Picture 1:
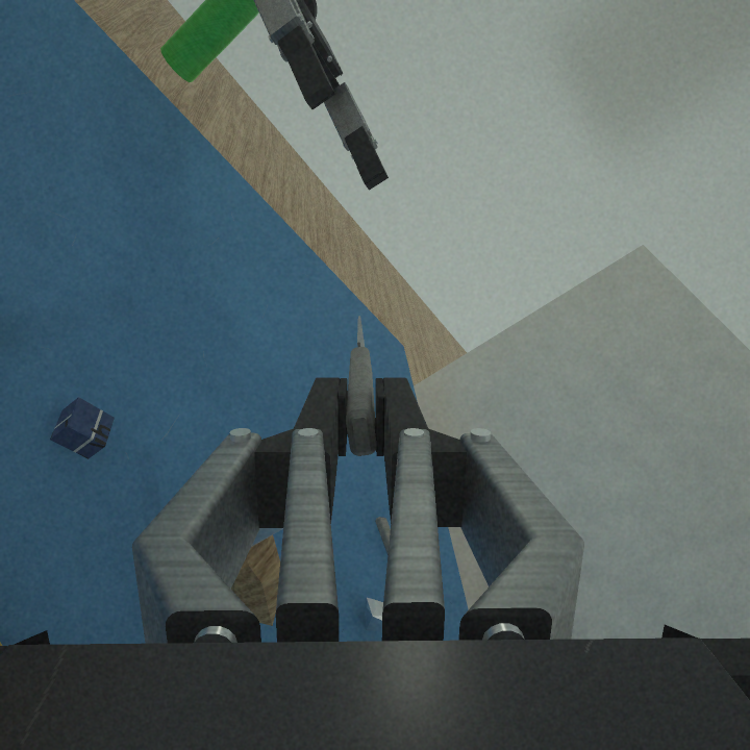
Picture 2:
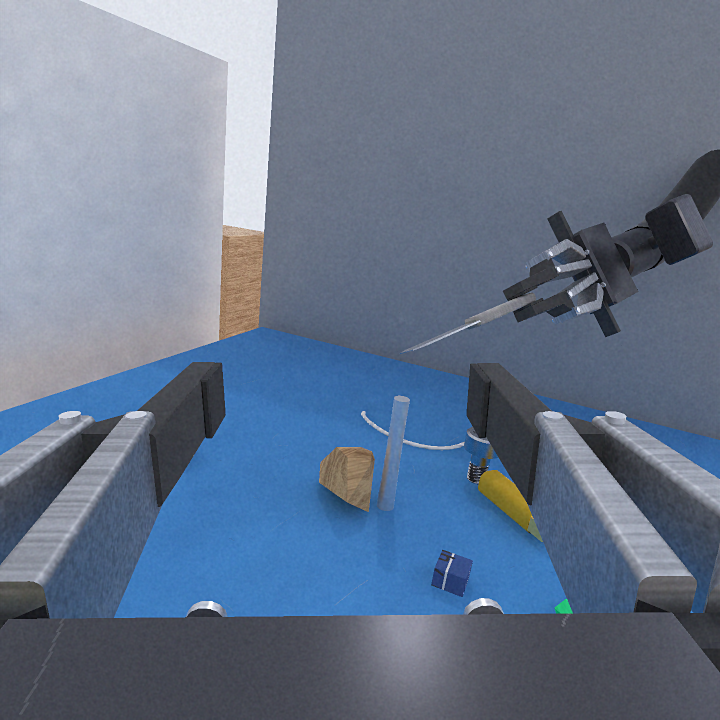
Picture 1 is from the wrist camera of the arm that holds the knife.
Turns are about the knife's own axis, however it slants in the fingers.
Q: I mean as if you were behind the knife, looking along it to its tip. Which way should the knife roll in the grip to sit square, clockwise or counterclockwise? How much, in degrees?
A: clockwise, 8.1°
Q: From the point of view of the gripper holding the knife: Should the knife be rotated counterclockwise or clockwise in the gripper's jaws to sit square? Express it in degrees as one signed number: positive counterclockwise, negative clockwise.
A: -8.1
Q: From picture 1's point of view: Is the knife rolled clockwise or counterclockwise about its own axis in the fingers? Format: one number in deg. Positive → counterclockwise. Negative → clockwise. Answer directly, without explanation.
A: 8.1
